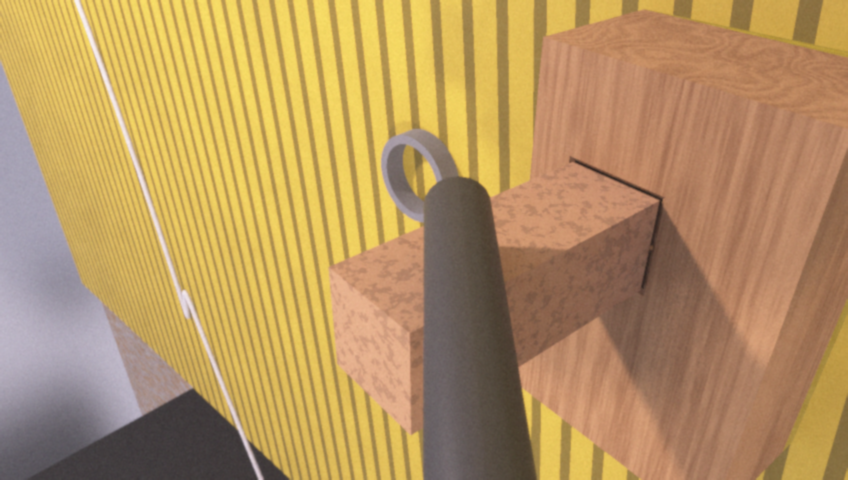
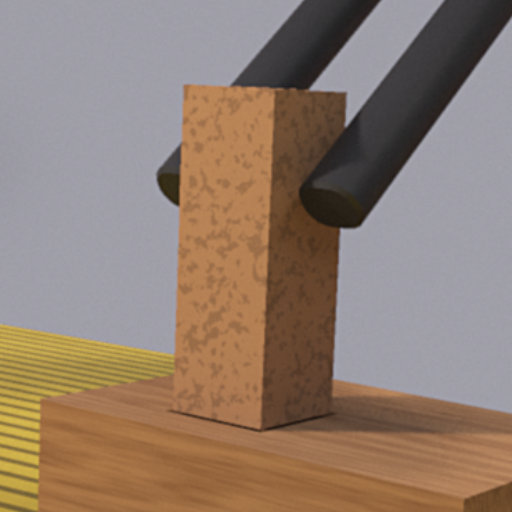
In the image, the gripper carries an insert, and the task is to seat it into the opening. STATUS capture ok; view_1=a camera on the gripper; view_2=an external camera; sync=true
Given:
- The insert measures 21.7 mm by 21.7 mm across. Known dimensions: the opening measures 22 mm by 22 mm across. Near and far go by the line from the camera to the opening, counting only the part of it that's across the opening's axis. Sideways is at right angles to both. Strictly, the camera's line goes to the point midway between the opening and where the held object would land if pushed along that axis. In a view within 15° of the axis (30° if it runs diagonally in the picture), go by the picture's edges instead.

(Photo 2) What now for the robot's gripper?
It's lined up and straight, so guide it straight in.
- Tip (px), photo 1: [606, 225]
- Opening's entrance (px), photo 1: [606, 225]
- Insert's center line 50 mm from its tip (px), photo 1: [424, 321]
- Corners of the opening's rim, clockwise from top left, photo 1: [572, 161], [660, 200], [641, 290], [561, 246]
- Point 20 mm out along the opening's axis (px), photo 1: [542, 259]
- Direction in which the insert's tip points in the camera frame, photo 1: [0.77, -0.34, 0.53]
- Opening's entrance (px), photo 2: [252, 412]
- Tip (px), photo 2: [252, 411]
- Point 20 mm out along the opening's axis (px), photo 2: [257, 310]
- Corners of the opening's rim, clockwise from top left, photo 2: [171, 410], [245, 395], [332, 413], [260, 431]
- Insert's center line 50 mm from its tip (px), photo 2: [263, 151]
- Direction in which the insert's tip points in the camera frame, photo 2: [-0.05, 0.99, 0.14]
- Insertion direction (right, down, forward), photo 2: [-0.05, 0.99, 0.14]
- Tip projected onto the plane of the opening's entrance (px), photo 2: [252, 412]
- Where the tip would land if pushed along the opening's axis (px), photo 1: [606, 225]
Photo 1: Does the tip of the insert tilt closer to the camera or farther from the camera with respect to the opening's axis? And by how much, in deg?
0 degrees
